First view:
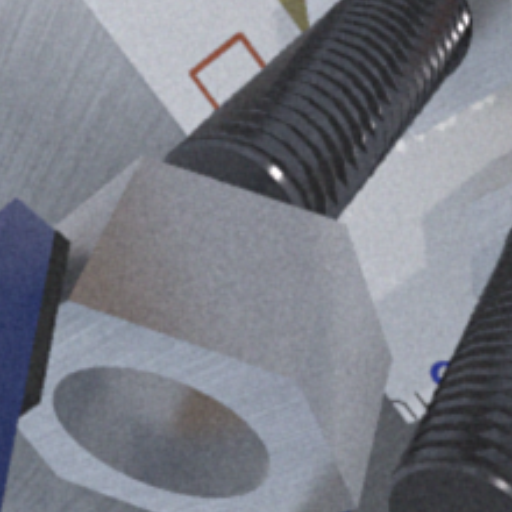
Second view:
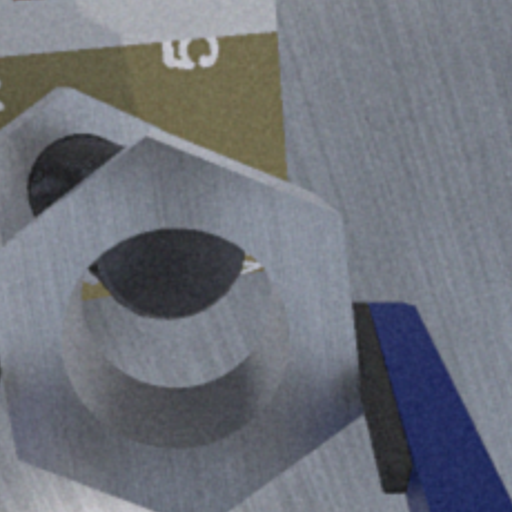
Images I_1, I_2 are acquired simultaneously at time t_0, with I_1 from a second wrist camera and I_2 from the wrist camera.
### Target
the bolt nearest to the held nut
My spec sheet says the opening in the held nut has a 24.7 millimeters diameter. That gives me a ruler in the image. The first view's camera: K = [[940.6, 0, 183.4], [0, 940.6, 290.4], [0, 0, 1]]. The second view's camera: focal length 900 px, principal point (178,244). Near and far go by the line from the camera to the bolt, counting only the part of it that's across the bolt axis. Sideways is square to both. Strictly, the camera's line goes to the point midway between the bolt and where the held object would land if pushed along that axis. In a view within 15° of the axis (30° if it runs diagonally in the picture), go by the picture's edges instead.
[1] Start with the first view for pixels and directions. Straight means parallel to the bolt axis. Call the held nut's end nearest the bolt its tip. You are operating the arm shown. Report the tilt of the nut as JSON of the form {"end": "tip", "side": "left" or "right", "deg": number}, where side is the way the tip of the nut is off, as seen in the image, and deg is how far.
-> {"end": "tip", "side": "left", "deg": 15}
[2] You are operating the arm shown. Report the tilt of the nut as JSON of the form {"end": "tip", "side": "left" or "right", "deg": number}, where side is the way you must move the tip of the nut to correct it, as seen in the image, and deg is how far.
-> {"end": "tip", "side": "right", "deg": 15}
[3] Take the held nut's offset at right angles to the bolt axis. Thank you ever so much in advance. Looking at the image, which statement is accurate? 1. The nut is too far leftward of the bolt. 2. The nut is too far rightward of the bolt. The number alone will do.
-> 2
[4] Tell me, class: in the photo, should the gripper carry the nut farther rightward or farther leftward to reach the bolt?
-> It should carry it farther leftward.
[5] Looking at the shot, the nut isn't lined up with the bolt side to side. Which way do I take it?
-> Left
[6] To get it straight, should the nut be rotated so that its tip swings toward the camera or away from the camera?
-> Away from the camera
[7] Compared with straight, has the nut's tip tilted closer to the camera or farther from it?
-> Closer to the camera.
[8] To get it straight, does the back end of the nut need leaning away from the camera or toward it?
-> Toward the camera
